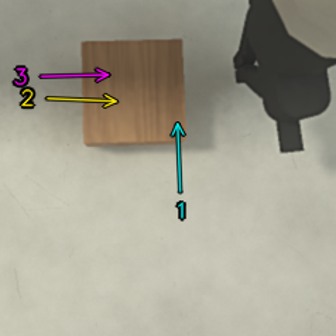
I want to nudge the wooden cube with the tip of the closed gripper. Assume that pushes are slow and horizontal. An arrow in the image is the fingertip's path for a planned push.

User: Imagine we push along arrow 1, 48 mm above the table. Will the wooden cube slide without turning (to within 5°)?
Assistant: No
